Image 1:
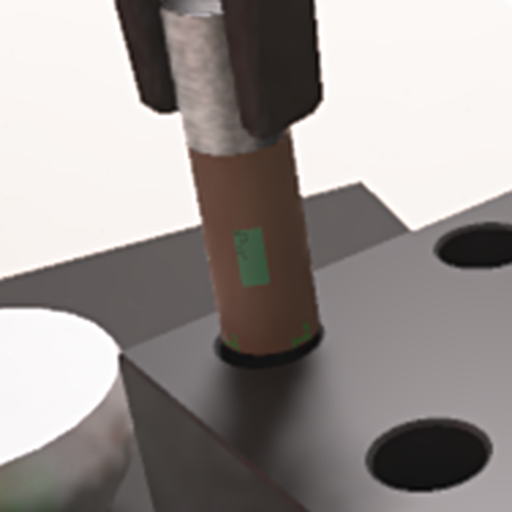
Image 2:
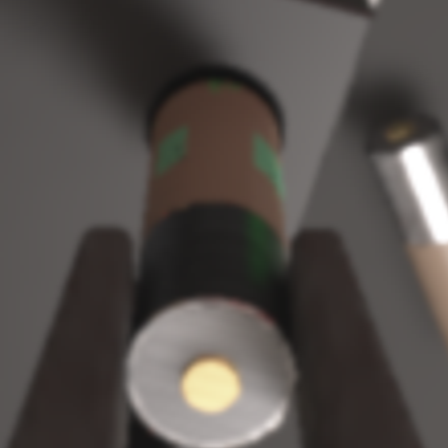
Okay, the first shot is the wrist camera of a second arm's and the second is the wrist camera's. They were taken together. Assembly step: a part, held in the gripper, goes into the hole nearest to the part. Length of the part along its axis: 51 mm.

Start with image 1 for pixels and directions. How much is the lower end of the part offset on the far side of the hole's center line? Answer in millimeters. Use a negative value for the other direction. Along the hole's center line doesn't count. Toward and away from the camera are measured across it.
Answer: 0.5

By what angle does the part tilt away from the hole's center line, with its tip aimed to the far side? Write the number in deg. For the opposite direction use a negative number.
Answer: 1

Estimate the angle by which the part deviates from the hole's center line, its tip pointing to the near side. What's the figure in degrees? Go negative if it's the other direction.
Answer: -1

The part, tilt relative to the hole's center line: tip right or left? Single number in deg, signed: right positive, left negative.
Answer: -1

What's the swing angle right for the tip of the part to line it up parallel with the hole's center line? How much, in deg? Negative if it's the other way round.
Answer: 1
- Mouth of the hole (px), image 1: x=269, y=339
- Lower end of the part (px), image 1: x=271, y=330
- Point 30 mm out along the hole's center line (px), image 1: x=234, y=148
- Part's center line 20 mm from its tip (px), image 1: x=250, y=205
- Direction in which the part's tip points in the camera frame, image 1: [0.07, 0.85, 0.52]
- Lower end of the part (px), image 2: x=215, y=139
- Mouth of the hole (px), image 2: x=215, y=129
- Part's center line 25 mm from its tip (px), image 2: x=213, y=239
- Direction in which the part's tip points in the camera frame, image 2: [0.04, -0.33, 0.94]
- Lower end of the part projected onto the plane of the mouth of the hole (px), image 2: x=215, y=135
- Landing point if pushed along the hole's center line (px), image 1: x=272, y=336

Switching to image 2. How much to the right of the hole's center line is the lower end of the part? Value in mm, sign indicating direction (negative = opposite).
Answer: 0.0
